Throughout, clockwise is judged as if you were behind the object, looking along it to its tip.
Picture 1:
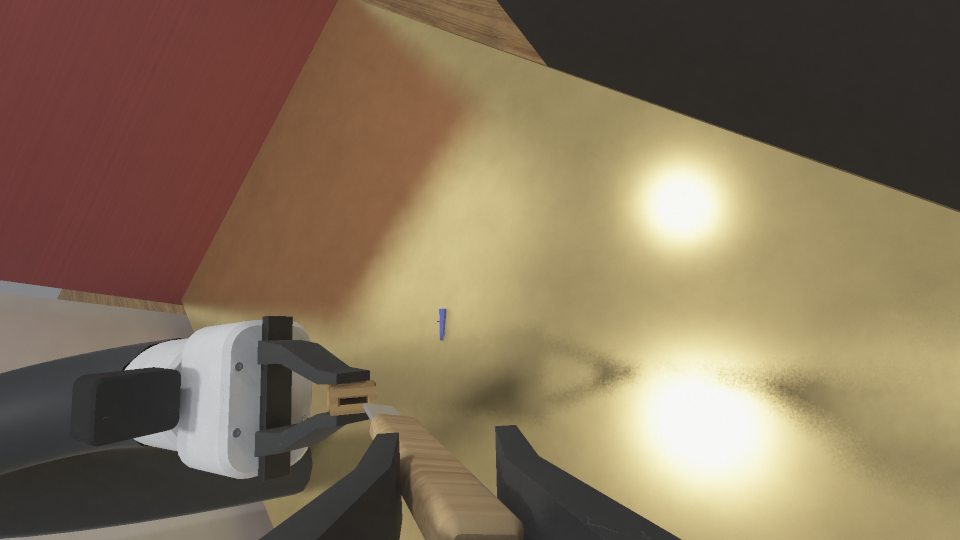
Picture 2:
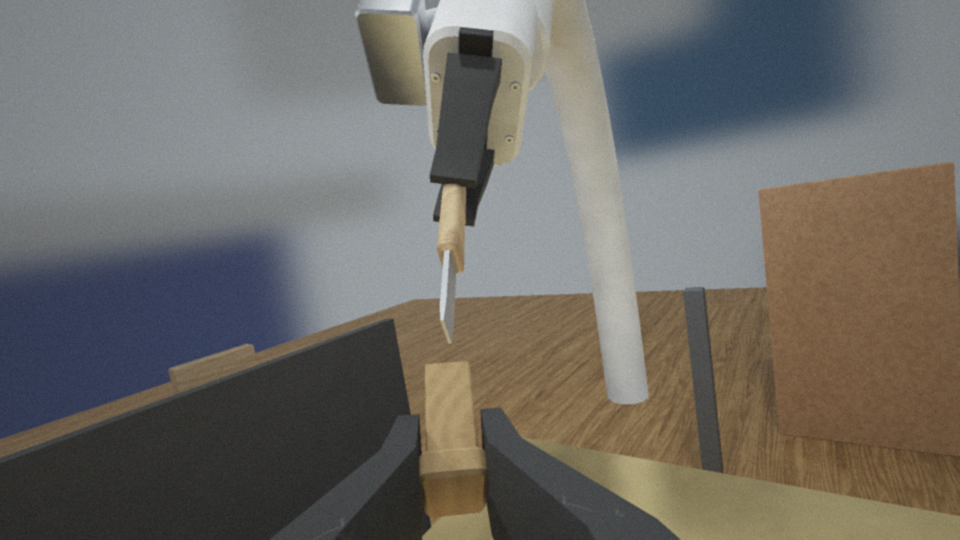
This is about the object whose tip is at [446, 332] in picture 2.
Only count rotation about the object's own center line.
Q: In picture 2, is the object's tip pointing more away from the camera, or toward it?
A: Toward
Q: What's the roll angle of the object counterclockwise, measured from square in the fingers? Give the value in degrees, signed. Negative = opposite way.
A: -12.6
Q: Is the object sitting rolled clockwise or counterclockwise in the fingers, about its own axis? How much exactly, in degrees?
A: 12.6° clockwise
